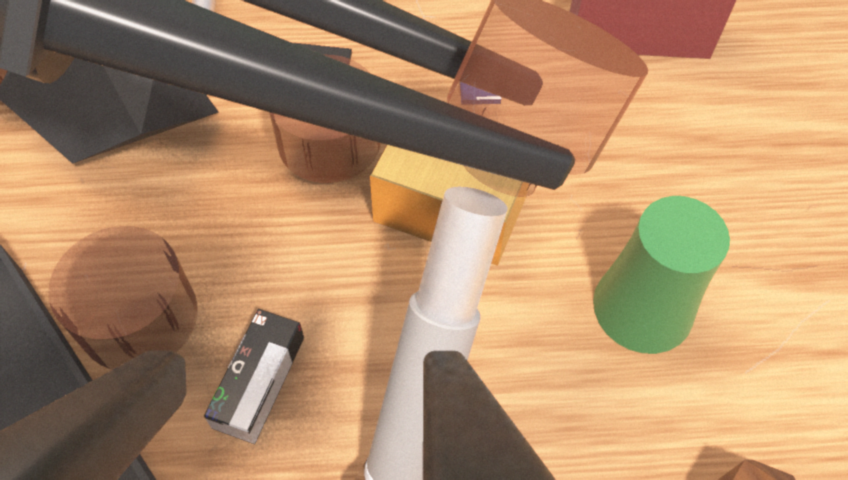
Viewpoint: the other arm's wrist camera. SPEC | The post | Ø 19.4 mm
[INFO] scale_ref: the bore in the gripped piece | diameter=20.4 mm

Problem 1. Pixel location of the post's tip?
(476, 201)

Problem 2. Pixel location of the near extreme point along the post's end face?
(472, 213)

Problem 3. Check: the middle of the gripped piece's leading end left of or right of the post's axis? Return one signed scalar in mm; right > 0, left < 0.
3.8

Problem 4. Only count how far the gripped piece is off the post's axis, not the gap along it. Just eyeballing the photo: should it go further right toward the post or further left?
It should go further left.

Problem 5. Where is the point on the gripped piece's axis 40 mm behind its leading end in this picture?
(560, 52)

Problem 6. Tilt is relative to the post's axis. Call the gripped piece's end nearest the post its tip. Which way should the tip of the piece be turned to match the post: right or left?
Right

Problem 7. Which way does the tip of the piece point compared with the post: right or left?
Left

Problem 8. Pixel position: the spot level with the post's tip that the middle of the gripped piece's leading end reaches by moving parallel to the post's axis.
(489, 201)

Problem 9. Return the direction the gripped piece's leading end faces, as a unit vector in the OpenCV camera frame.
[-0.39, 0.78, 0.49]

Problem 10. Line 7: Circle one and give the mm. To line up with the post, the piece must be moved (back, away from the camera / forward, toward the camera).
Forward, toward the camera, 2.7 mm

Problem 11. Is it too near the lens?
No

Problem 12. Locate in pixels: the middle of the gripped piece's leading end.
(497, 173)

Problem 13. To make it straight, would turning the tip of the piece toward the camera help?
Yes

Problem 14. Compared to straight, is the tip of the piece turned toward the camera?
No

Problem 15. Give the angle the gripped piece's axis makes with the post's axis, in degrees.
11°
